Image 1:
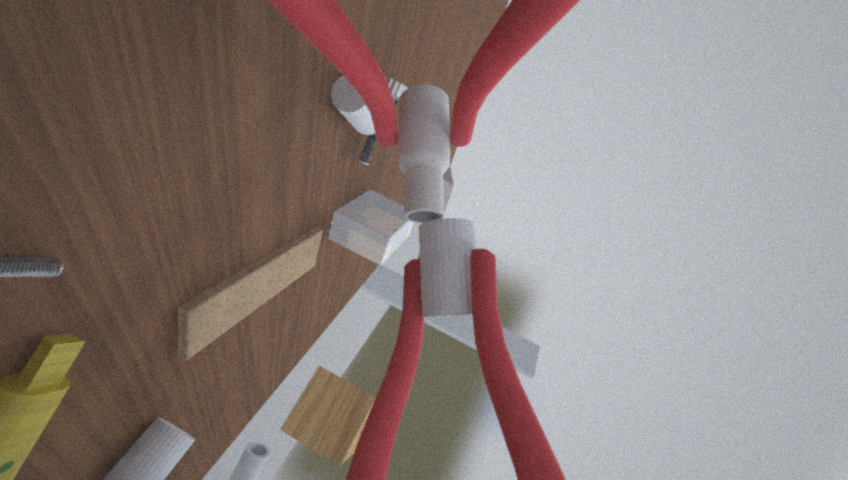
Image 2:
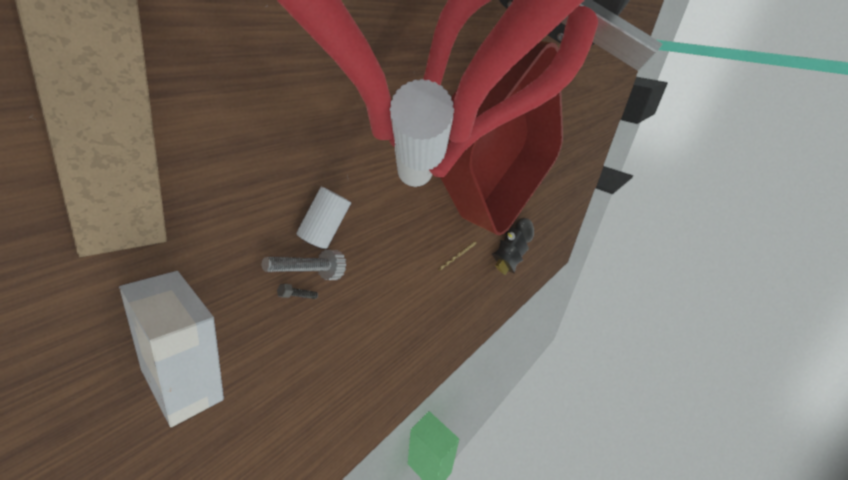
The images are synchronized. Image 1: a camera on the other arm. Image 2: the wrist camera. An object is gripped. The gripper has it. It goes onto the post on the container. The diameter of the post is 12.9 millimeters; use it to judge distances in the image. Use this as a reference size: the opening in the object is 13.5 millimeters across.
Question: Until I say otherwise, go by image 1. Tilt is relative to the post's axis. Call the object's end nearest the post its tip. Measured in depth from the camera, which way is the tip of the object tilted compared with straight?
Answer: Toward the camera
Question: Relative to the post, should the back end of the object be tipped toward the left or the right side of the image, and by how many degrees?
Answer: Toward the left side, 3 degrees
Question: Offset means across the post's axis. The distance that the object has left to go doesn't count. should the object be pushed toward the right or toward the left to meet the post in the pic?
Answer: toward the left
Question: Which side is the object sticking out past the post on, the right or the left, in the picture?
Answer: right
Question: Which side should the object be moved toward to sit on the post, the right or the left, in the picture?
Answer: left
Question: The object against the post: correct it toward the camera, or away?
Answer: toward the camera
